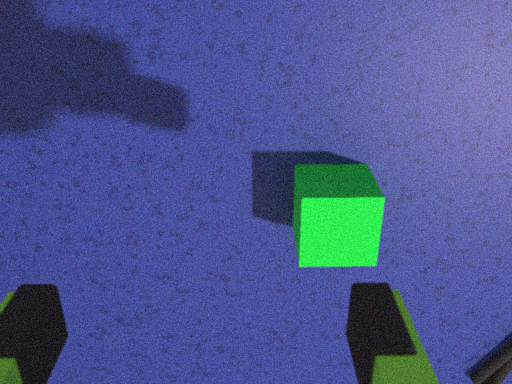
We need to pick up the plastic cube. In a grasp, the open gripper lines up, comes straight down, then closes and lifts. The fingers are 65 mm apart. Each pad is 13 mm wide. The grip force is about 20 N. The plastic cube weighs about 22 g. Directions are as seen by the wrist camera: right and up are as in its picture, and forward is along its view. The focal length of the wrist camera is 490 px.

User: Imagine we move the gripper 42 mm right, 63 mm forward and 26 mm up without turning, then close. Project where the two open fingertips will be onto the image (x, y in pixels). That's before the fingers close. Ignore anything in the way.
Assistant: [250, 195] and [431, 195]

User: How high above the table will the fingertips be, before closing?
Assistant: 24 mm

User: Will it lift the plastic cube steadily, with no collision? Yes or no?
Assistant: Yes

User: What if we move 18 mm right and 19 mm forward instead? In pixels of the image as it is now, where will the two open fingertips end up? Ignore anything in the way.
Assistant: [160, 294] and [403, 292]
